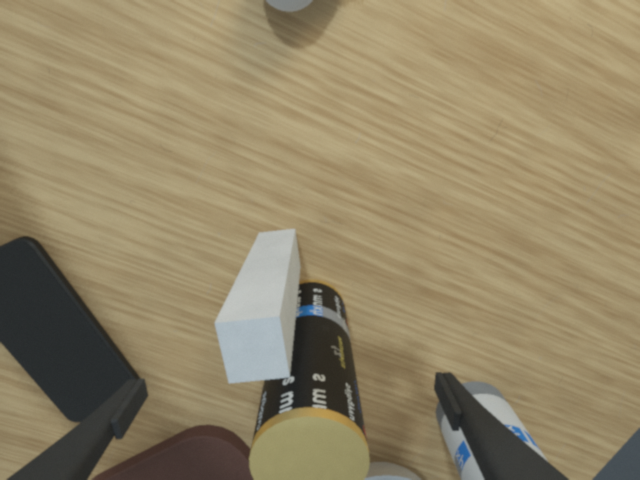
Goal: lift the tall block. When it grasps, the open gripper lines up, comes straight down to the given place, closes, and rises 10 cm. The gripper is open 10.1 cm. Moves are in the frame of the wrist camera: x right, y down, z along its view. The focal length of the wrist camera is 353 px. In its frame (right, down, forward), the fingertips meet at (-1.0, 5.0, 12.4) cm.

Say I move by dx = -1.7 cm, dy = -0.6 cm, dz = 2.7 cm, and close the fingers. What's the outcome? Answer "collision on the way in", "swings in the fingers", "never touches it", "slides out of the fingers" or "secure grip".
secure grip

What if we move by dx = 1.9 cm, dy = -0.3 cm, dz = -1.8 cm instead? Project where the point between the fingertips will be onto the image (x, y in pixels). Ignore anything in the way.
(350, 395)

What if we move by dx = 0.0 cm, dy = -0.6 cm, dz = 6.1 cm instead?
(300, 323)

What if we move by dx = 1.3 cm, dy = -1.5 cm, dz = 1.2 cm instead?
(326, 333)

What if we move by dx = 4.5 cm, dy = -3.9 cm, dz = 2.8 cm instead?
(400, 266)
